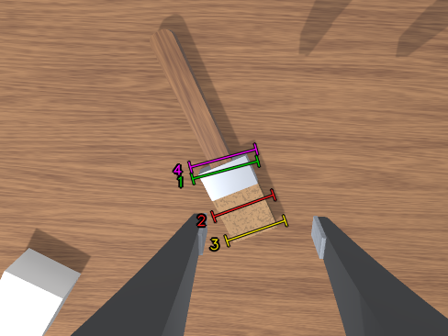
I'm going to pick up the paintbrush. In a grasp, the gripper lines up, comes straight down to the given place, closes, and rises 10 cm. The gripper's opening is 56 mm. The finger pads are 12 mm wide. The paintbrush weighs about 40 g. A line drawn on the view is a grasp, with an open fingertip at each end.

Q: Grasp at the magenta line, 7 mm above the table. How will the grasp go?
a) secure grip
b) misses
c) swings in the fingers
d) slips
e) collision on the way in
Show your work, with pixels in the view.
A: Open fingertips: (190, 167) and (256, 149)
Way in: clear.
The fingers overlap it by 6 mm from their tips.
Width at the pads: 31 mm
Once gripped, the pads press on it about 10° from head-on.
Weight: about 40 g
Center of mass: (221, 160), 2 mm horizontally from the middle of where it's gripped
The pads can hold that.
Answer: a
